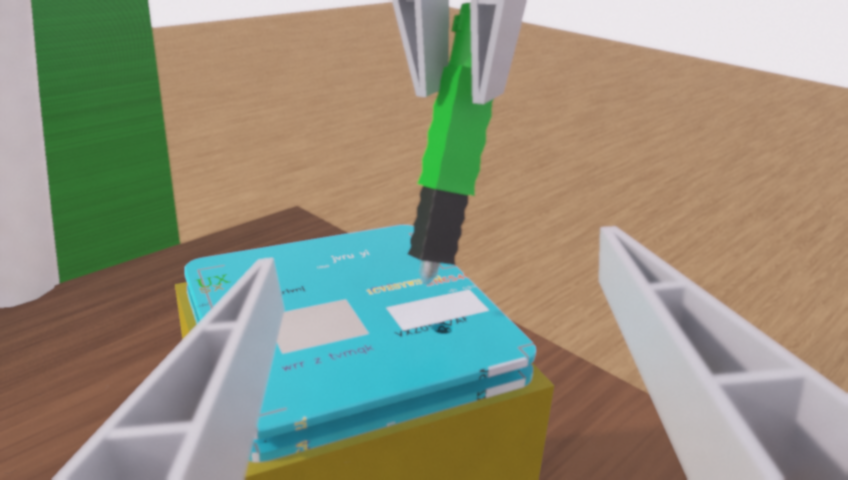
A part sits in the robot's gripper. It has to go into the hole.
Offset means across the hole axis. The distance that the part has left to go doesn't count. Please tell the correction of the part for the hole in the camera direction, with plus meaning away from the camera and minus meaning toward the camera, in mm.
-3.9 mm
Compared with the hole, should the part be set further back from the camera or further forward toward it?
Further forward
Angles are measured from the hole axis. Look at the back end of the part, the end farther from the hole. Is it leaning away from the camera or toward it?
Away
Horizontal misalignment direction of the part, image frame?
left
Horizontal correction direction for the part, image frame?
right
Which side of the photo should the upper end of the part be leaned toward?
The left.
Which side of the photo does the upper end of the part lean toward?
The right.
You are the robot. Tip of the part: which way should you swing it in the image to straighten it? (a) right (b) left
a
